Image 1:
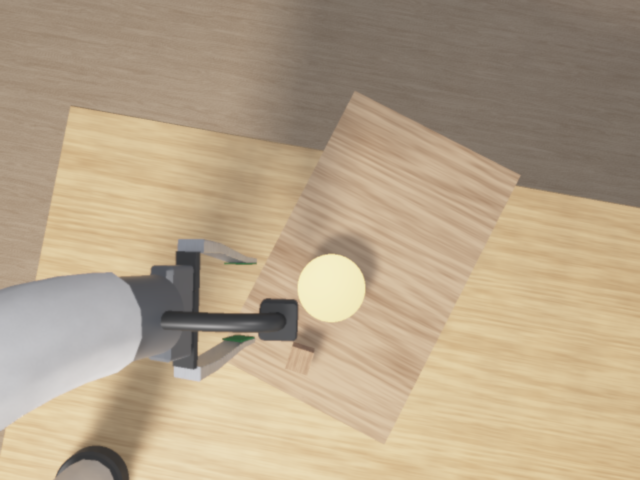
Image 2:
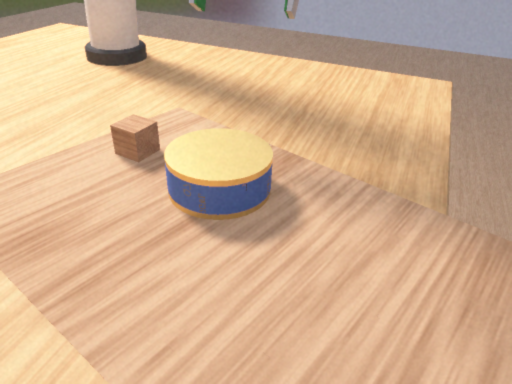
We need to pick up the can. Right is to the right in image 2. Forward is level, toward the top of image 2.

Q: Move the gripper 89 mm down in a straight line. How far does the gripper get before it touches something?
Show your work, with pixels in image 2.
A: Path of the gripper's tip: [242, 11] to [240, 109]
Height above the table: 122 mm to 33 mm
Nothing is in the way.
Answer: All the way
